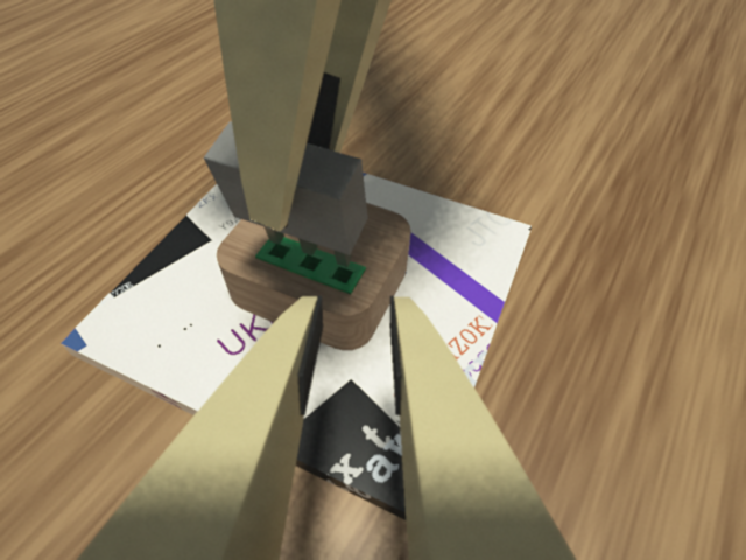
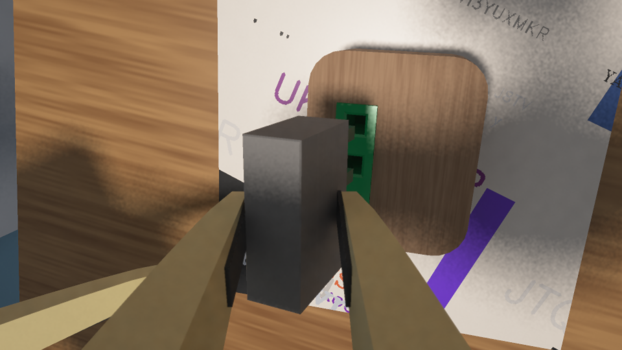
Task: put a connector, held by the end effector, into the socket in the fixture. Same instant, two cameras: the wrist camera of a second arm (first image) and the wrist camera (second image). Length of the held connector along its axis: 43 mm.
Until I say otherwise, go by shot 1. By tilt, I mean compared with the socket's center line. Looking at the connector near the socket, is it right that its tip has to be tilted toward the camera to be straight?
Yes

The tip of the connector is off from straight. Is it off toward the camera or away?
away

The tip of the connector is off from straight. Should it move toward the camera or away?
toward

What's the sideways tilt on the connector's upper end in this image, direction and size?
Left, 5.6°

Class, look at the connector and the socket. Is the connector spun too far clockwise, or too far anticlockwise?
anticlockwise

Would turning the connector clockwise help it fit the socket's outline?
Yes.

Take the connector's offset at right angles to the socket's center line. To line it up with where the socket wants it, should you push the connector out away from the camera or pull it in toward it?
Push out

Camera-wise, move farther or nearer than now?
Farther
